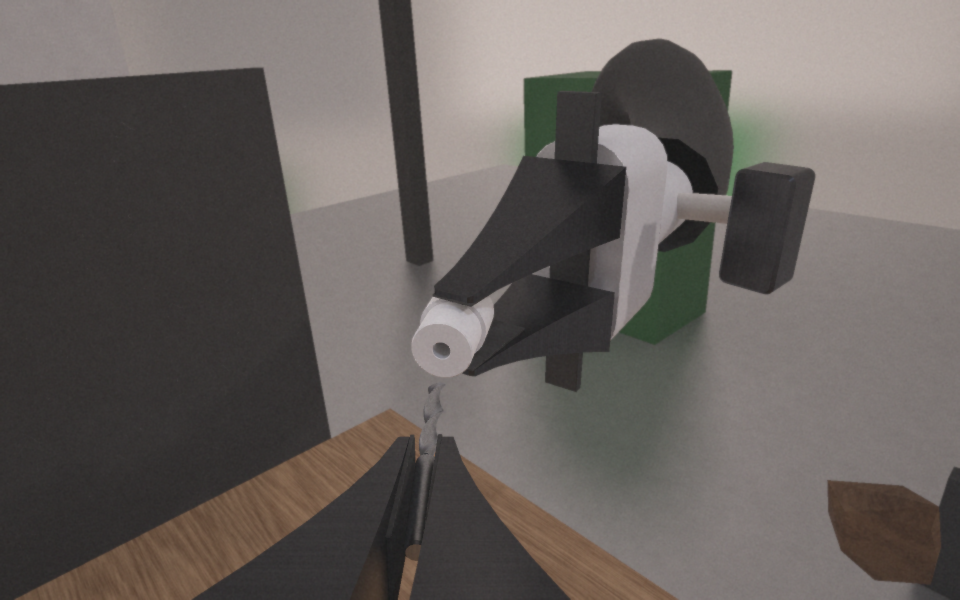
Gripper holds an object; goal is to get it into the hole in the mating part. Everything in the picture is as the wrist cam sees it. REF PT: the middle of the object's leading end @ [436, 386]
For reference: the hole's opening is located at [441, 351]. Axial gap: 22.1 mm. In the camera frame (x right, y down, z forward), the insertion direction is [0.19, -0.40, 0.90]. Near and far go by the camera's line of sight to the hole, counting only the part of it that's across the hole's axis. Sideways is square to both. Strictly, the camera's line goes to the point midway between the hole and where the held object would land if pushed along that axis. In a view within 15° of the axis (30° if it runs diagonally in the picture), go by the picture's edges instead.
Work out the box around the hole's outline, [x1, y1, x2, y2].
[432, 342, 450, 358]
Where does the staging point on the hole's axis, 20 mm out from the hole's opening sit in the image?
[423, 385]
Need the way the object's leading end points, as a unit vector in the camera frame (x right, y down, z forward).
[0.00, -0.41, 0.91]
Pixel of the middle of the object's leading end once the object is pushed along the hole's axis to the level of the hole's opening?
[454, 347]
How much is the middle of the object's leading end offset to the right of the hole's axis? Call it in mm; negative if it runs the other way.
3
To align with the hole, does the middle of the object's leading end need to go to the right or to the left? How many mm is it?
left, 3 mm
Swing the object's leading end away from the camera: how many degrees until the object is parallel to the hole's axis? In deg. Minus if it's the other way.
-5
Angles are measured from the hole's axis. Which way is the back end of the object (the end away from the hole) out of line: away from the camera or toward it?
Toward it
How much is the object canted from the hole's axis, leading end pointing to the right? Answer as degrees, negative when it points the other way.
-10
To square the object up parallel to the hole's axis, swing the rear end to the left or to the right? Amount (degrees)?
left, 10°
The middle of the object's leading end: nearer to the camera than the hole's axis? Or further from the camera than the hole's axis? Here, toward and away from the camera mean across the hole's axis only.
nearer
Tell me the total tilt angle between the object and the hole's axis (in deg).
11°
